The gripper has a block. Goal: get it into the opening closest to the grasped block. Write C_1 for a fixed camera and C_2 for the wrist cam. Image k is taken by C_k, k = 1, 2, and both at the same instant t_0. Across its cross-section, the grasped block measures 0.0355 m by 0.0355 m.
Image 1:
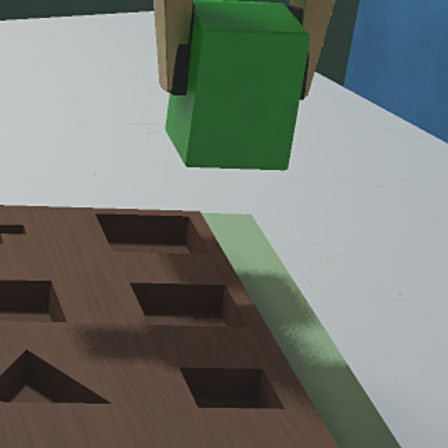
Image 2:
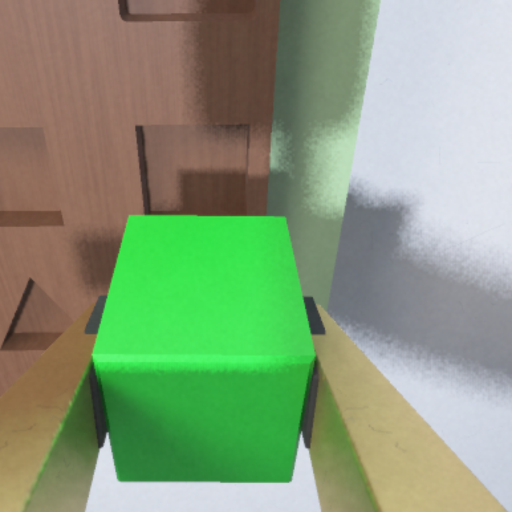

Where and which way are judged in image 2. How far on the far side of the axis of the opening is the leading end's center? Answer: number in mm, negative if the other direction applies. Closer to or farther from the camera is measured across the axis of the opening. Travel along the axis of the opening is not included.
-0.3
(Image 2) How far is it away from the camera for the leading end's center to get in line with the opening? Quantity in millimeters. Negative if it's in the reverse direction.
0.3
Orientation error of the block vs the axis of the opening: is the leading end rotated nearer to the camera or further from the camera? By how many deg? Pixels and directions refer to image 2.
0°
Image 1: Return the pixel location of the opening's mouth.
(188, 304)
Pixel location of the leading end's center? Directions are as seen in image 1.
(224, 151)
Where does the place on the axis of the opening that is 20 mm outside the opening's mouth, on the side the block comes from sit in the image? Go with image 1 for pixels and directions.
(196, 252)
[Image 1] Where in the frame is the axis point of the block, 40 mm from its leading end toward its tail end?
(242, 36)
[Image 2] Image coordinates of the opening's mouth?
(194, 178)
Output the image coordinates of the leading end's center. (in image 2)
(207, 277)
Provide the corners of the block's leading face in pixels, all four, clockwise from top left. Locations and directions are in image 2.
(133, 216), (280, 218), (269, 329), (145, 328)
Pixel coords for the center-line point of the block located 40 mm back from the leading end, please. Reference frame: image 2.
(204, 399)
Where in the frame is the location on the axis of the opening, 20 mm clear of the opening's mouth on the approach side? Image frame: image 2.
(192, 206)
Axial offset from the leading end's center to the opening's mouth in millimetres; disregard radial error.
57.7 mm
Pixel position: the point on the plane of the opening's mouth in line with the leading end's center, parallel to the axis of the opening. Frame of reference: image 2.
(208, 178)
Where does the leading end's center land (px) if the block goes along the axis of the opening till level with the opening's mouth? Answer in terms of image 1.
(200, 304)
